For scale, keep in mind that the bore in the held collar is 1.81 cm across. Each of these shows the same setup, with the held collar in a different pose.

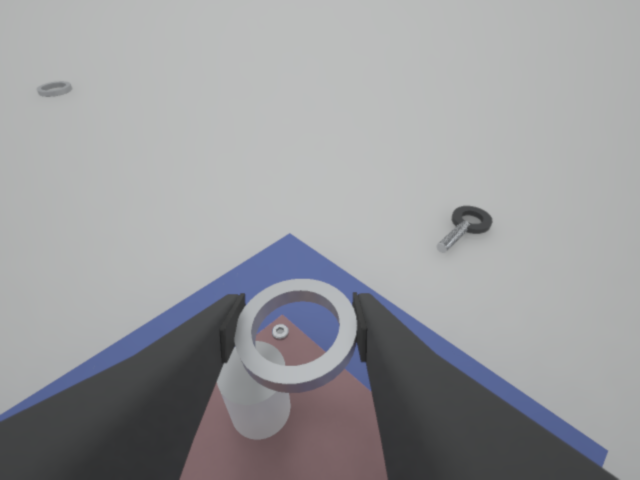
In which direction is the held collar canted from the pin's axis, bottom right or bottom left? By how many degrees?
Right, 5.0°
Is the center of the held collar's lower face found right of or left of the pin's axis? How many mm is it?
Right, 11.1 mm
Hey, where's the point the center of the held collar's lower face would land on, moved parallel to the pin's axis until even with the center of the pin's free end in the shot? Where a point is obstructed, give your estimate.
[300, 363]

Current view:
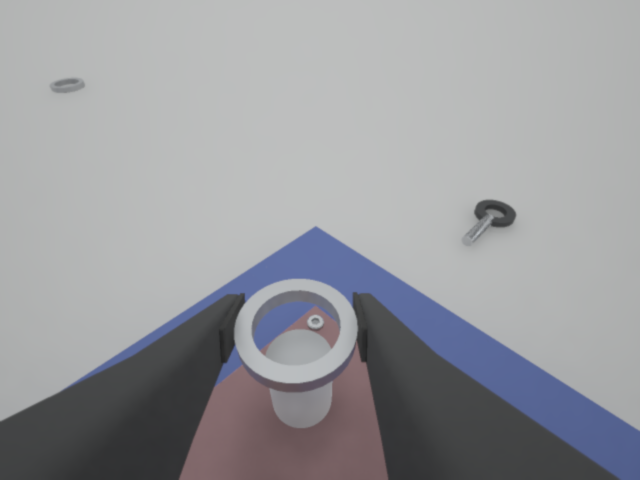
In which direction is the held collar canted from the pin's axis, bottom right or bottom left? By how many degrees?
0.0°
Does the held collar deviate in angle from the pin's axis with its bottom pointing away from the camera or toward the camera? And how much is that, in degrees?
0.0°
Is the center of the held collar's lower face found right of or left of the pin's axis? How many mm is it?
0.0 mm
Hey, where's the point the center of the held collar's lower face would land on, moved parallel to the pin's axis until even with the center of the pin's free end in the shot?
[298, 358]

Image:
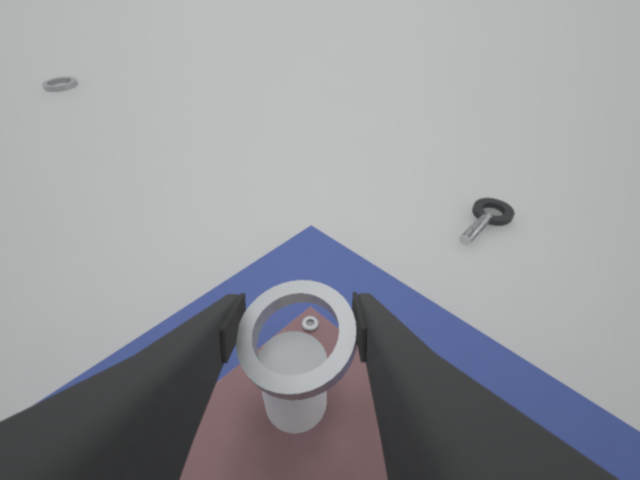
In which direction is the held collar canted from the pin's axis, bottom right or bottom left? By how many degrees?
Right, 8.7°
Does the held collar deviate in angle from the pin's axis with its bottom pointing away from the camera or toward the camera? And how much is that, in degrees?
Away, 6.5°
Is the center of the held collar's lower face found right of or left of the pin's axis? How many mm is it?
Right, 1.9 mm
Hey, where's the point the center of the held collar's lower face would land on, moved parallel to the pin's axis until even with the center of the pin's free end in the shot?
[299, 354]

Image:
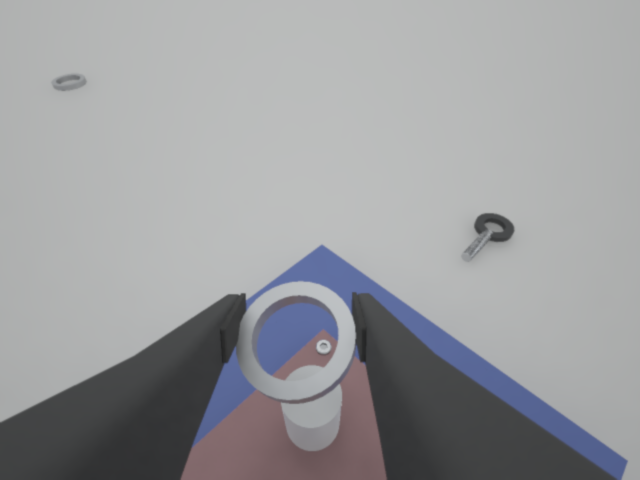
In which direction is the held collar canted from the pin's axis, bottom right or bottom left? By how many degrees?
Right, 8.2°
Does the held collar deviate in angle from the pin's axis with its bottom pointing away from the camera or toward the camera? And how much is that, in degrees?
Away, 8.3°
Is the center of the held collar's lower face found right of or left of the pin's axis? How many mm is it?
Left, 2.1 mm
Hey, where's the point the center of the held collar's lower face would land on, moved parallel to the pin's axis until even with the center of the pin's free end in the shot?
[302, 384]

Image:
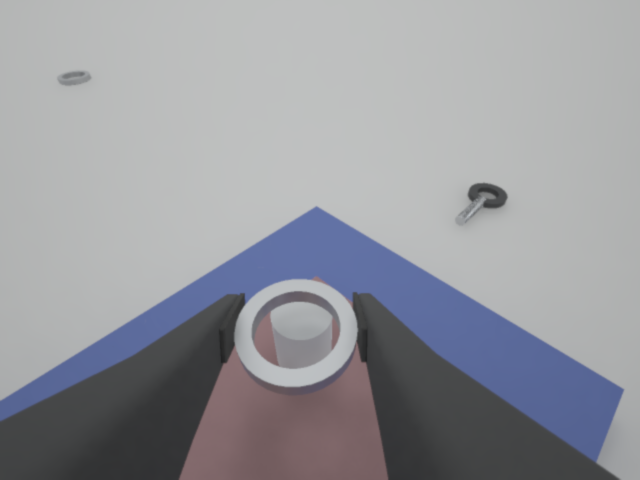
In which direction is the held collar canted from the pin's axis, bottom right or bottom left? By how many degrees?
Right, 1.0°
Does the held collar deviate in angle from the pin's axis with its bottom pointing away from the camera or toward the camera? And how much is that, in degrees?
Away, 1.9°
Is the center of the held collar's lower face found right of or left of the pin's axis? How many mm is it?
Left, 1.4 mm
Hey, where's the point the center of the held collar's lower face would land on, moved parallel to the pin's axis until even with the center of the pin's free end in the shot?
[299, 357]
